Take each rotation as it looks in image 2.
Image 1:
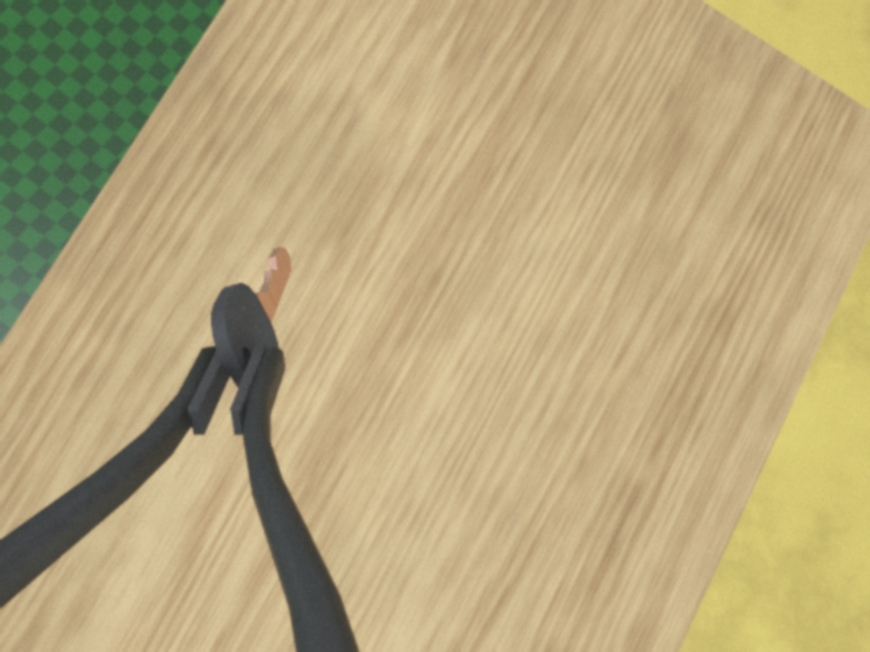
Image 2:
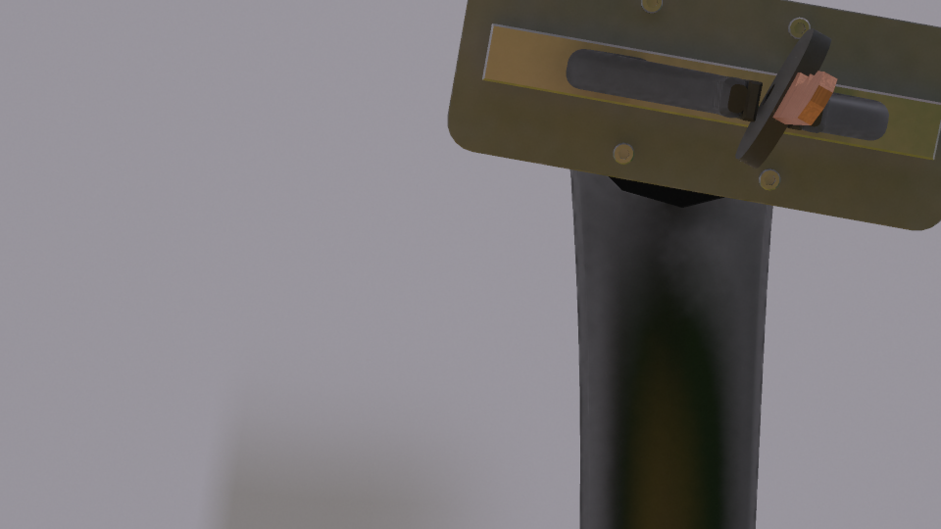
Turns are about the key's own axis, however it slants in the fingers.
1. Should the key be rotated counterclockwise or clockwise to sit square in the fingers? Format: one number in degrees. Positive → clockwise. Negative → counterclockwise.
-19
